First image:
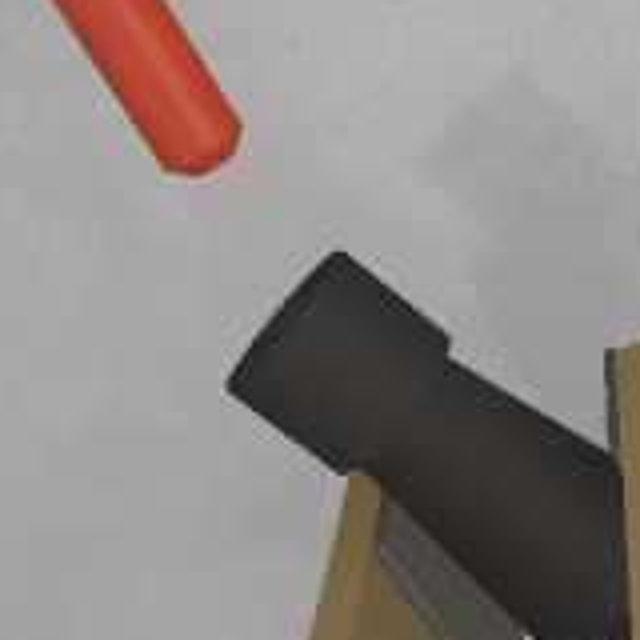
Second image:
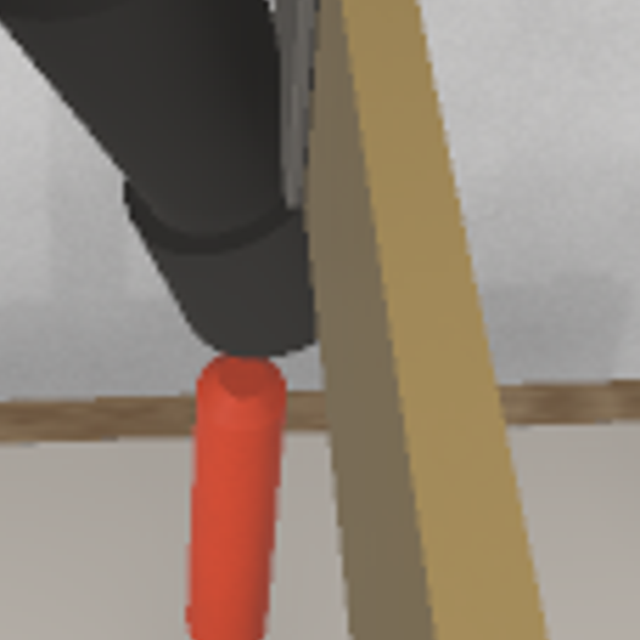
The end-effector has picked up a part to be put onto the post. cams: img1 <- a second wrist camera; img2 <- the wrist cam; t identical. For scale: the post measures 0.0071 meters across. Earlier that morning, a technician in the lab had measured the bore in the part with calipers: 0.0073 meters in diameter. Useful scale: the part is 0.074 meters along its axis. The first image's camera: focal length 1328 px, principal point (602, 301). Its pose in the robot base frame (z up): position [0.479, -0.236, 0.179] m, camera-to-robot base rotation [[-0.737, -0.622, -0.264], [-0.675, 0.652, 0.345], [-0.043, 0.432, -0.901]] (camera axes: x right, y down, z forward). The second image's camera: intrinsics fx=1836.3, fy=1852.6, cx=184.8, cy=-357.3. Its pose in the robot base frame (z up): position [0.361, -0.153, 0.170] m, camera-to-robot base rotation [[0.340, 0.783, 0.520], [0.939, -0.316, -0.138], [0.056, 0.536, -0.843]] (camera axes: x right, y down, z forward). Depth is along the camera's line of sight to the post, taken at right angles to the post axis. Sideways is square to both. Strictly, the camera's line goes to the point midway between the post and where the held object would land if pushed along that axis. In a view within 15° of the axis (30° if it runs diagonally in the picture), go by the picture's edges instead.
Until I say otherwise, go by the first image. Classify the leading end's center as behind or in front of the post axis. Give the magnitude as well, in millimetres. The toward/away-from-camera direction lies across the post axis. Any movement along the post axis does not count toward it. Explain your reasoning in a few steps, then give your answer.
The first image: leading end at (282, 317), post at (214, 164)
The second image: leading end at (276, 269), post at (243, 376)
Let g be the gap along the axis, d the offset away from the first image's camera, and s the offset to the right in the first image
s ≈ -2.1 mm
In the first image it looks 13.3 mm out along the axis: 0.99 g - 0.15 d = 13.3
In the second image it looks 7.4 mm out along the axis: 0.59 g + 0.77 d + 0.25 s = 7.4
Solving: g = 13.4 mm, d = 0.0 mm
Answer: 0.0 mm
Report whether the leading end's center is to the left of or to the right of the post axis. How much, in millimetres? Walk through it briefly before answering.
Leading end at (282, 317), post at (214, 164)
Gap along the axis ≈ 13.5 mm
Pushed straight on, it lands at (191, 178)
Its miss has a component of 26.6 px to the left
Scale that way ≈ 12.91 px/mm
Offset = 26.6 / 12.91 = 2.1 mm
Answer: Left, 2.1 mm
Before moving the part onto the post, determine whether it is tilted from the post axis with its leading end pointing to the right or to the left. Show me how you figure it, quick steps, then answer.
Leading end at (282, 317)
30 mm back along its center line: (552, 526)
If it were straight, that would be at (456, 585)
The difference has a component of 110.7 px to the right
At about 11.27 px/mm, that's 110.7 / 11.27 = 9.8 mm
Its tail end leans asin(9.8 / 30) = 19° that way, so its leading end points to the left
Answer: Left
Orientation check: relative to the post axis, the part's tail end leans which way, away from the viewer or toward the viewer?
Toward
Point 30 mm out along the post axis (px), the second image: (261, 98)
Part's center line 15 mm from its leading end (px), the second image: (209, 134)
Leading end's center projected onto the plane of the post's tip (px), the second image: (267, 386)
